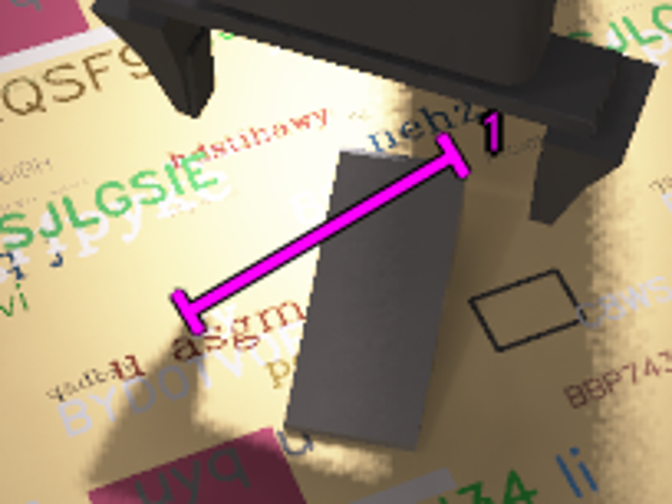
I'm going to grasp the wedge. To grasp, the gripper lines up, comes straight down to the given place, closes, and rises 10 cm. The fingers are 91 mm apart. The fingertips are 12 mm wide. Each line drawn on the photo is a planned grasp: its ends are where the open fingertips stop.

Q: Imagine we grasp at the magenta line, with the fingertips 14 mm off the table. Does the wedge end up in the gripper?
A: No.
